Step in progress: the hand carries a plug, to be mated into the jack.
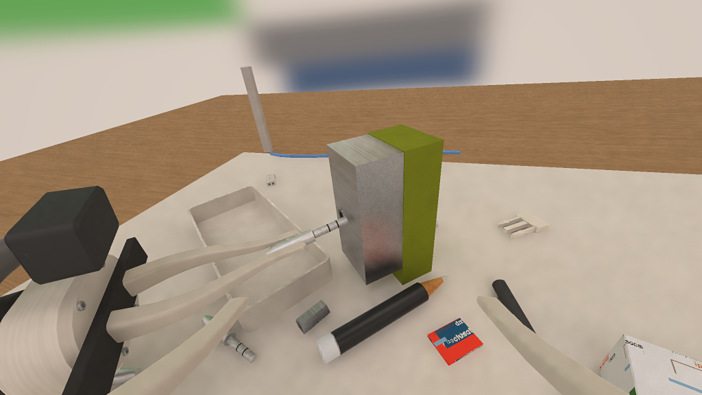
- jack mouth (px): x=341, y=215
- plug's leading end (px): x=347, y=219
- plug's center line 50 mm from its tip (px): x=288, y=246
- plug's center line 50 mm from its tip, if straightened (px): x=286, y=241
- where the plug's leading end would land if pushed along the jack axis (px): x=347, y=219

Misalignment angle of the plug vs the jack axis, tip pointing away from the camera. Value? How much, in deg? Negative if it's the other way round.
-3.0

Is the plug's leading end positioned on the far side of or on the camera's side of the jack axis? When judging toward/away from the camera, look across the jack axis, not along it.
camera's side

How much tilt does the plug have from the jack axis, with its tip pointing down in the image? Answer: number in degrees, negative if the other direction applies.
-4.2

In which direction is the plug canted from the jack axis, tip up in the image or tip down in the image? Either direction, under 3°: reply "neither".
up
